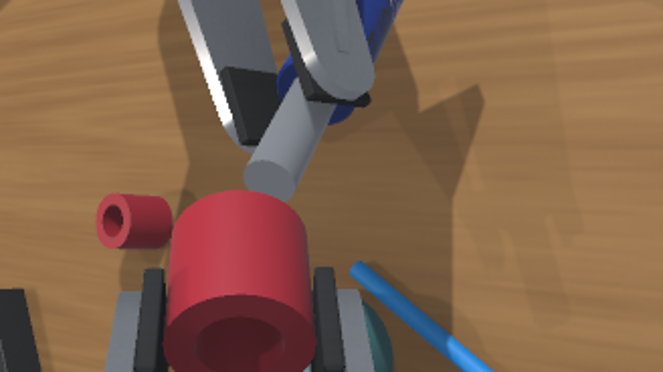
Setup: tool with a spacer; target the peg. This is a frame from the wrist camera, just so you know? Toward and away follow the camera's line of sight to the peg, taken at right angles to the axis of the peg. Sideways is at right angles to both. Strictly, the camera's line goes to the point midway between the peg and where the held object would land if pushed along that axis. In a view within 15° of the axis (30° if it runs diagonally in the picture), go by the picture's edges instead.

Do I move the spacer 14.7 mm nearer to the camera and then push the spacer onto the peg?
Not yet. That move goes the wrong way. Swing the spacer's back end 19° to the left and 8° further from the camera, pivoting on its leading end. Move the spacer 14.7 mm further from the camera. Then push it straight on.
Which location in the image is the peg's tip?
(269, 182)
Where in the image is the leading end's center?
(239, 240)
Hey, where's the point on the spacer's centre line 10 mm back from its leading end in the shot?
(239, 293)
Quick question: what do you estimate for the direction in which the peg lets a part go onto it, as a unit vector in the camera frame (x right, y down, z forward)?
[0.32, -0.61, 0.72]
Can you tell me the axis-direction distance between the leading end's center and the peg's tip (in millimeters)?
28.0
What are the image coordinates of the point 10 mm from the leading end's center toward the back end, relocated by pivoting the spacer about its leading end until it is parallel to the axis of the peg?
(213, 290)
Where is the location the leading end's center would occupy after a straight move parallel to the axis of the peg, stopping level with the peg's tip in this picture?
(299, 124)
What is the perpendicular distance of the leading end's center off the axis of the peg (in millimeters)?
14.7
